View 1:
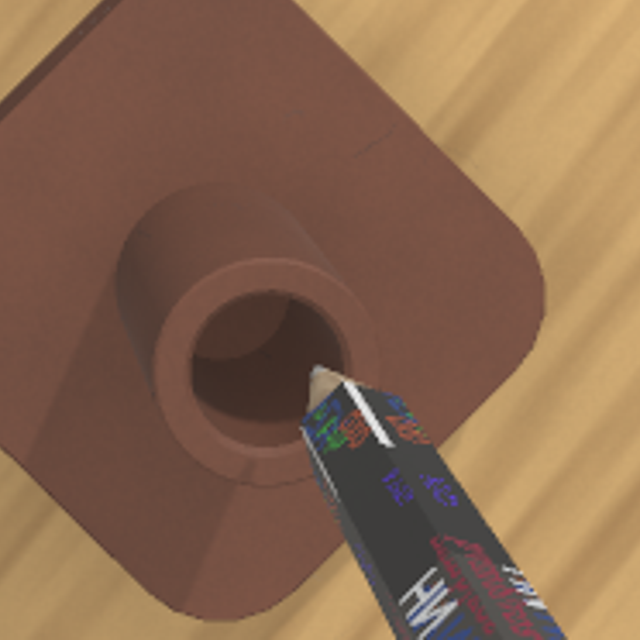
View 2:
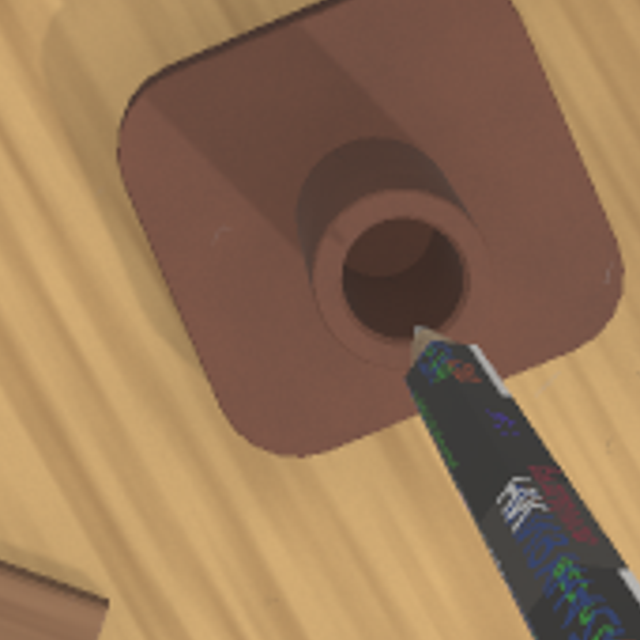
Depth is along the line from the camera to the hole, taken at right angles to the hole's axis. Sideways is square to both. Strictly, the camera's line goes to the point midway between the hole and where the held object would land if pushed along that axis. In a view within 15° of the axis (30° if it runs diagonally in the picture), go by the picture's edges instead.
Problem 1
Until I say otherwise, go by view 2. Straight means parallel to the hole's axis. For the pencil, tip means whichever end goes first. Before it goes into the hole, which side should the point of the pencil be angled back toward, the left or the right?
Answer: It should be angled back toward the right.
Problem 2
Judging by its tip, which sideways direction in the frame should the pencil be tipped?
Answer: Right
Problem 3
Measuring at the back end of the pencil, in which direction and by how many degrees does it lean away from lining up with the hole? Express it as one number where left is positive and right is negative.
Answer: -2.9°
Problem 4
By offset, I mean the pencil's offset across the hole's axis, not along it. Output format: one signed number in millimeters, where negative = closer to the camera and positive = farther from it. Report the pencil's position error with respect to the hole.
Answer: 4.3
